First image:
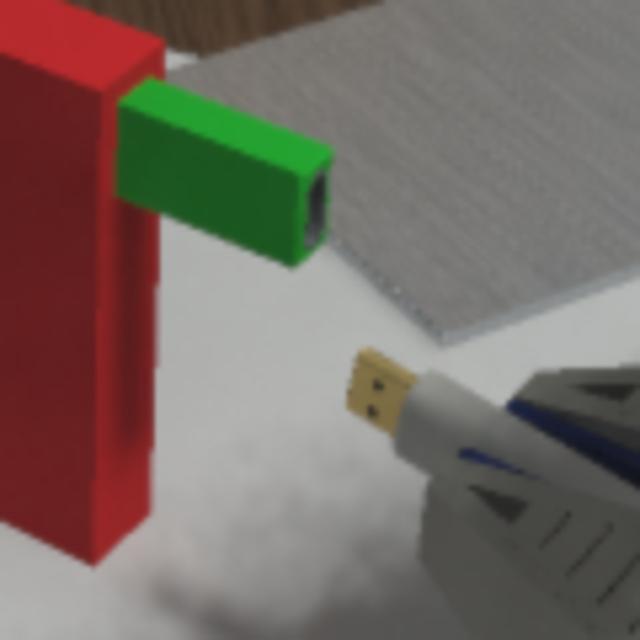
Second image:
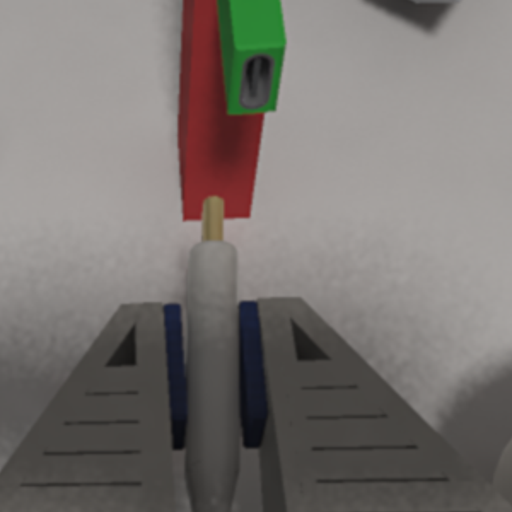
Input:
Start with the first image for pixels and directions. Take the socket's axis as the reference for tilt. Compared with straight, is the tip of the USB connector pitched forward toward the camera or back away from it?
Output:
The tip is pitched forward toward the camera.
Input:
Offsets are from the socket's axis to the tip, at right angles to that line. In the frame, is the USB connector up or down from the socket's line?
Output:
It's down from the line in the frame.
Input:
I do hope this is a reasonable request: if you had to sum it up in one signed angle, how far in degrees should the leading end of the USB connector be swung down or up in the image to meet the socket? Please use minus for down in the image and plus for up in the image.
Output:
-7°
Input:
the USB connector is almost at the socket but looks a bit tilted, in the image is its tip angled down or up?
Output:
its tip is angled up.
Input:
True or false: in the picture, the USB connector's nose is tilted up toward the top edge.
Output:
True
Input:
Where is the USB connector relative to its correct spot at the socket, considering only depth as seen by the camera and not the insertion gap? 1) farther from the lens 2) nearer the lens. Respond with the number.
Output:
1
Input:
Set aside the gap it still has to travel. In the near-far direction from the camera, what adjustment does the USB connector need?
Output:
Move it nearer the camera.
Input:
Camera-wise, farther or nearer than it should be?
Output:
Farther
